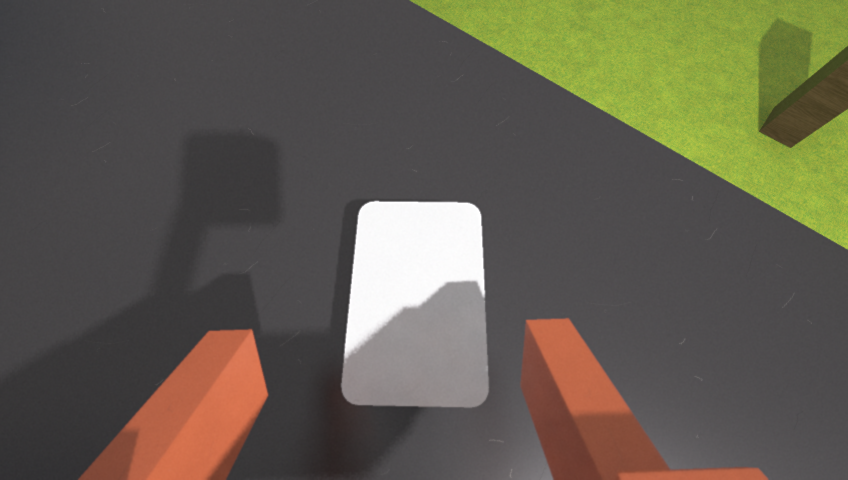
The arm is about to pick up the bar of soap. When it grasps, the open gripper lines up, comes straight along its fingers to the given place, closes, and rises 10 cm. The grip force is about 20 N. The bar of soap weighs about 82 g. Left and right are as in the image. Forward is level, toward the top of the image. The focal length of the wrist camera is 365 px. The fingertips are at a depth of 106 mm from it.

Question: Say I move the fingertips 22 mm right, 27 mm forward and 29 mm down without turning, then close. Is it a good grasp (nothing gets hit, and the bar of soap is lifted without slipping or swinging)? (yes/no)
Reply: no
